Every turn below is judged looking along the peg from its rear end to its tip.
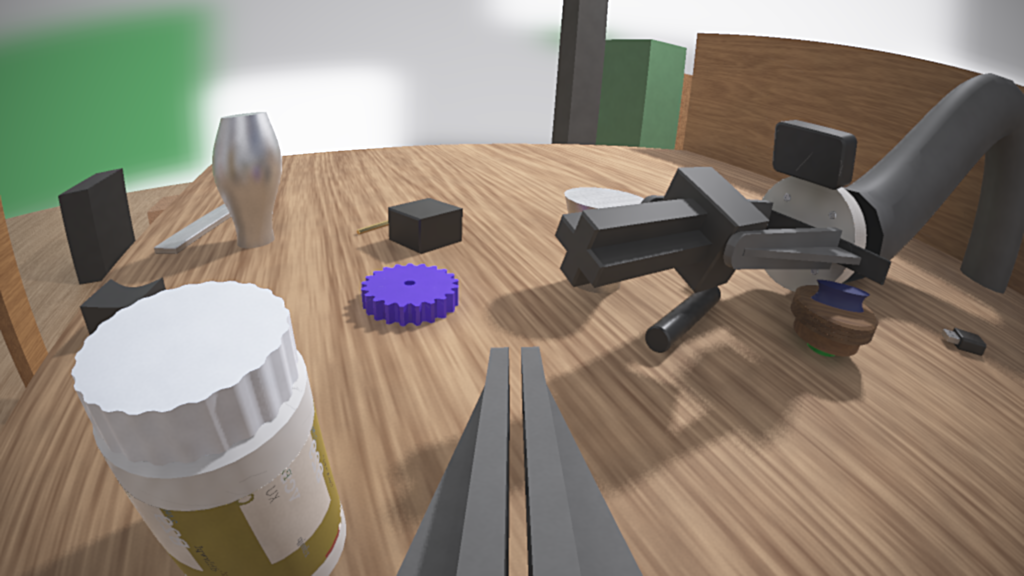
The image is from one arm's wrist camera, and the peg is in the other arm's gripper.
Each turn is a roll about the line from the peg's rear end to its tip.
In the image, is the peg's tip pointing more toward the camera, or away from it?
toward
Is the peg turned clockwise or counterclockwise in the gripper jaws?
counterclockwise
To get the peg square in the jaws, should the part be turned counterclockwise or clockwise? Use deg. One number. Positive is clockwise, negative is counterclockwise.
21
